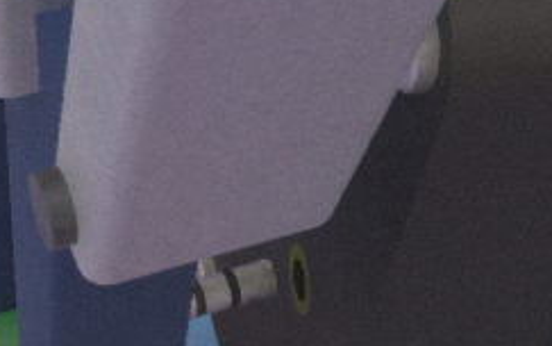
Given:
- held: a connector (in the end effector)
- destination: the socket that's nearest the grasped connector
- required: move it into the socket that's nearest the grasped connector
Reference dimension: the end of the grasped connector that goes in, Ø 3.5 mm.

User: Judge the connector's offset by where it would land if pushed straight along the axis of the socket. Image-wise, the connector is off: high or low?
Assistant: High
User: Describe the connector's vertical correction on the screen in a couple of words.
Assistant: Move it down
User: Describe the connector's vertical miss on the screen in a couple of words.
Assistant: Too far up
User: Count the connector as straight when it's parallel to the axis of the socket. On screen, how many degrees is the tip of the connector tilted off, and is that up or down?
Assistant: 7.6°, up
